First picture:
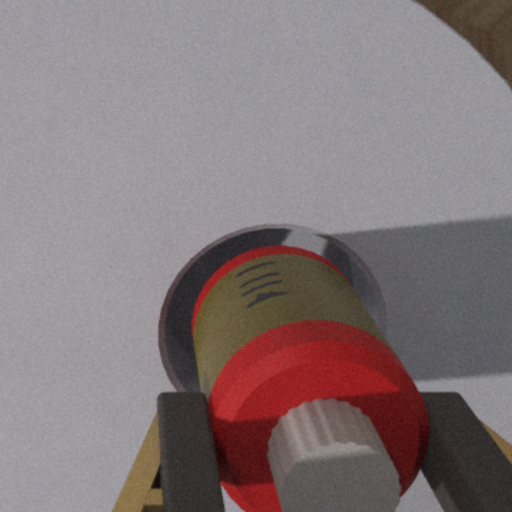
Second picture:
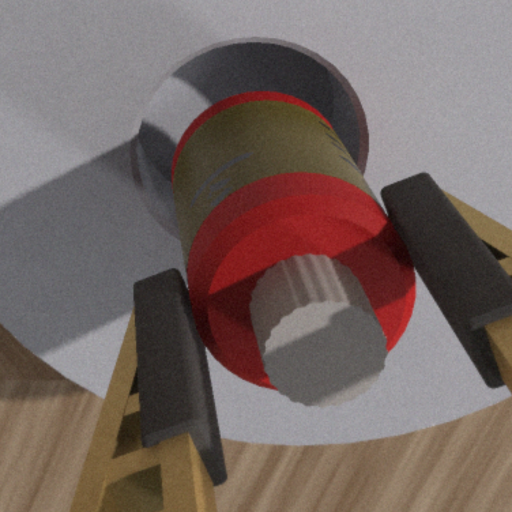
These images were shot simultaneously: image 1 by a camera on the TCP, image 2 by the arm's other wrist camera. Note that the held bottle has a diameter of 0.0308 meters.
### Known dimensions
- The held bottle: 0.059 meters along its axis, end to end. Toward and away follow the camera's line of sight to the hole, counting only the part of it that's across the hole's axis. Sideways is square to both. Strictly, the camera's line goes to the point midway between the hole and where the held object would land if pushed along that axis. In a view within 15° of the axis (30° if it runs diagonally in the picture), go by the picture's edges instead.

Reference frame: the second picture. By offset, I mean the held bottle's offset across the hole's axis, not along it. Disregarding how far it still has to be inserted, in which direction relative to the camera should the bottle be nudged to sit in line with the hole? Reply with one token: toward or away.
toward
